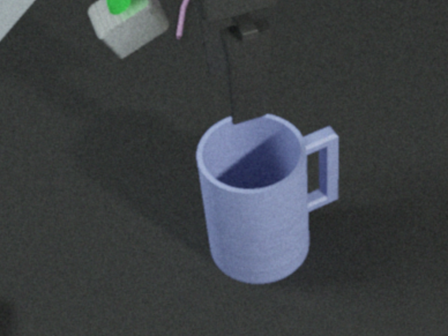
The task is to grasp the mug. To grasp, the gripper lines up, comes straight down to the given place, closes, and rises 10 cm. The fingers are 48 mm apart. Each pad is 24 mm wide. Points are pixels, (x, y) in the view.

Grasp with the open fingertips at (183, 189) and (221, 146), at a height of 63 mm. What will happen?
It slips out as the fingers close.
